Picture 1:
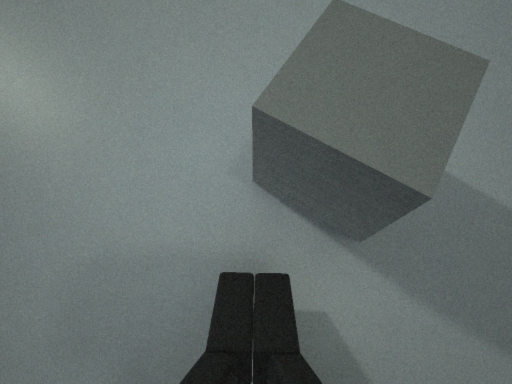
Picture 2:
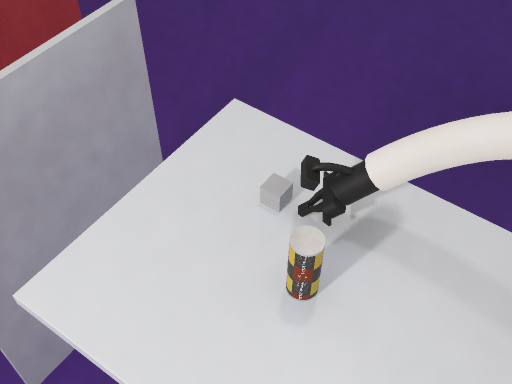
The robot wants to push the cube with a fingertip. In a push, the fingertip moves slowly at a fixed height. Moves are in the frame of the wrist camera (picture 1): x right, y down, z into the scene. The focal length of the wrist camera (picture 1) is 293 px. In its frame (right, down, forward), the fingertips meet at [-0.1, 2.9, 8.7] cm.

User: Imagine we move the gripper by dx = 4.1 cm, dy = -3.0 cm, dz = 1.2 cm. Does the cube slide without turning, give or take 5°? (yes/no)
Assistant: no

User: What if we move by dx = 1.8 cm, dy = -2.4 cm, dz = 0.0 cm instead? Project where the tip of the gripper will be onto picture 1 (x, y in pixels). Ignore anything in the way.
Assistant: [313, 206]

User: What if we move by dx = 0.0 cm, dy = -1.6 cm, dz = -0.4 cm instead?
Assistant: [254, 237]

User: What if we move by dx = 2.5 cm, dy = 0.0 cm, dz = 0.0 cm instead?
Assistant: [337, 288]
